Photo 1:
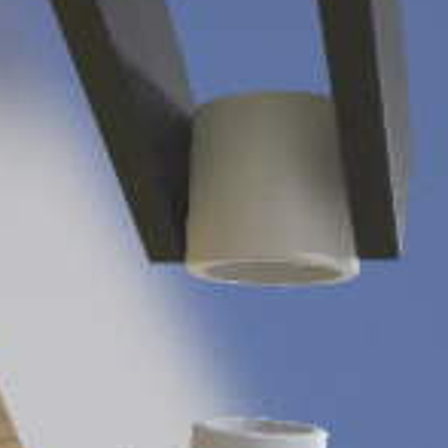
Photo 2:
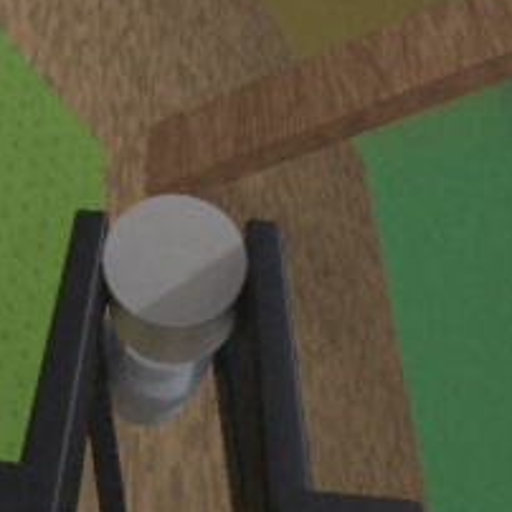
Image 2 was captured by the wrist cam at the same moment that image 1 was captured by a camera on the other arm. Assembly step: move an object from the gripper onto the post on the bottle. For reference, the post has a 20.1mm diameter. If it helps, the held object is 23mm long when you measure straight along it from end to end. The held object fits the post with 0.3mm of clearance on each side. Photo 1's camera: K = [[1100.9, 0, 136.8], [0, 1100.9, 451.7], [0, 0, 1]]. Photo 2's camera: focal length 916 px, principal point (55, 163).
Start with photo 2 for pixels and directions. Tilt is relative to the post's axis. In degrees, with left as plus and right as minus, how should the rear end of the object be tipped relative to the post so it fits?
-3°

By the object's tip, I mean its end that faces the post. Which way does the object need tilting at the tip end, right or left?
Left

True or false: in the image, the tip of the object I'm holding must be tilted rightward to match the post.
False

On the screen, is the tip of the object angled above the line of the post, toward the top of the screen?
No

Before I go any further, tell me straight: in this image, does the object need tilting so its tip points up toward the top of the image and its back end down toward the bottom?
Yes

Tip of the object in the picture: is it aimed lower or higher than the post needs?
lower
